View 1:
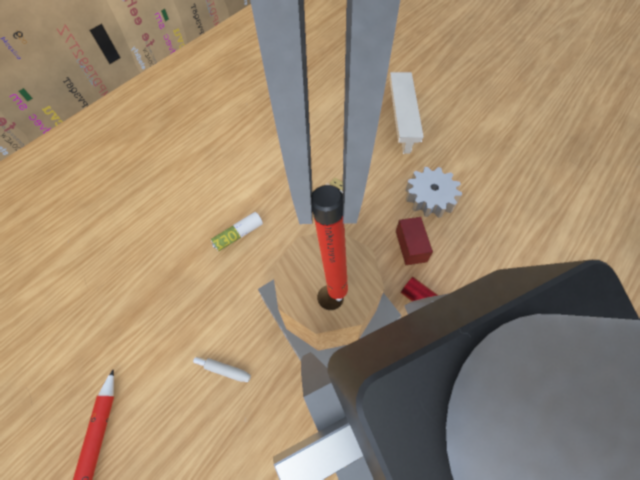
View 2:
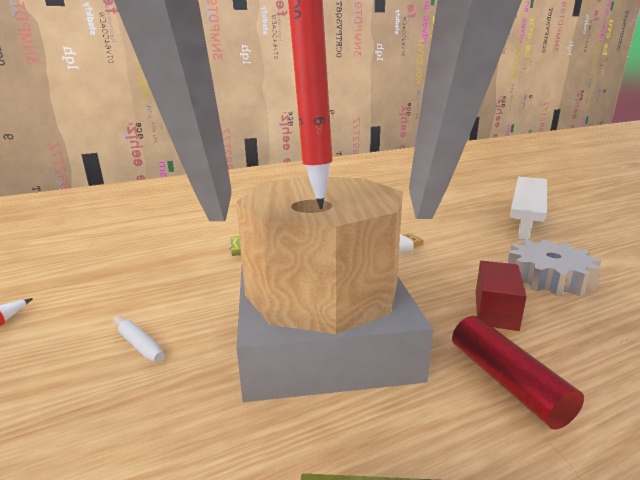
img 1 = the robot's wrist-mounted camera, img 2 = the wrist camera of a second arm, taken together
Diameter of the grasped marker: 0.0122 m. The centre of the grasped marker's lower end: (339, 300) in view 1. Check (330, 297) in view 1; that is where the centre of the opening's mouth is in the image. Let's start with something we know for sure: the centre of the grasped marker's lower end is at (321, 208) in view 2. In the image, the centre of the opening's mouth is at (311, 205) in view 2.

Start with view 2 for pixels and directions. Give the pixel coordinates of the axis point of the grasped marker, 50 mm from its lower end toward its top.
(311, 82)
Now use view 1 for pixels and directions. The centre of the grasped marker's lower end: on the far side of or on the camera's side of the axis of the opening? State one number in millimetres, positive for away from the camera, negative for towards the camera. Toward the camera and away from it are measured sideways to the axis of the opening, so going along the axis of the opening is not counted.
-2
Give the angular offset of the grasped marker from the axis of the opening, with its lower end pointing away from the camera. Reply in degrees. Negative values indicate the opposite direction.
0
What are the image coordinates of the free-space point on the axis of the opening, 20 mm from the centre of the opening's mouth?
(330, 285)
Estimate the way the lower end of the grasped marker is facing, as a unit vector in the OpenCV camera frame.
[0.09, 0.48, 0.87]
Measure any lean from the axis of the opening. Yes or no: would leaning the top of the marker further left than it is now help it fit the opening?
no
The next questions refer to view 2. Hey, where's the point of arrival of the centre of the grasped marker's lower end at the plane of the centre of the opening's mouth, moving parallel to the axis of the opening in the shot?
(321, 209)
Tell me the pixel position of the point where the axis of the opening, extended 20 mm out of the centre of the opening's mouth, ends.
(310, 159)
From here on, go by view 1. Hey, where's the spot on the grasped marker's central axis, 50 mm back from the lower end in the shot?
(335, 268)
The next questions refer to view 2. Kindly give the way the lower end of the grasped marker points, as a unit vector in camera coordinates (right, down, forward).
[0.08, 0.93, 0.36]
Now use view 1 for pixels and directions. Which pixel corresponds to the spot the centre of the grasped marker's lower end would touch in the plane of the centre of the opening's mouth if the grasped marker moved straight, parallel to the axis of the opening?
(339, 300)
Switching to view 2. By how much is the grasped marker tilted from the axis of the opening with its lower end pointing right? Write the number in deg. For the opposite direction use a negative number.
3
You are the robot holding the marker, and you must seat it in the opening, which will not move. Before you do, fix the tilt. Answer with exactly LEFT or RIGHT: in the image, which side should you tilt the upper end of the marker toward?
RIGHT
